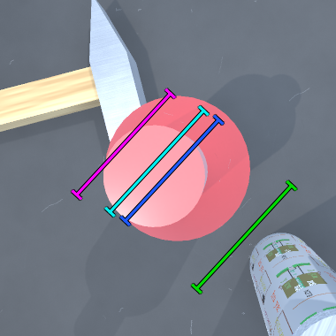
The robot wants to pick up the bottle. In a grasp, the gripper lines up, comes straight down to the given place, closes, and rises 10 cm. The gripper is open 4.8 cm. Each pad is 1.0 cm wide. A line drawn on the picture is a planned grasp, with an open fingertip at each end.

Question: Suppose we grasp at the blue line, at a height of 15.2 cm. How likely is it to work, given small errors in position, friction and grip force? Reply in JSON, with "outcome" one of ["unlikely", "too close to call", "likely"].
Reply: {"outcome": "likely"}
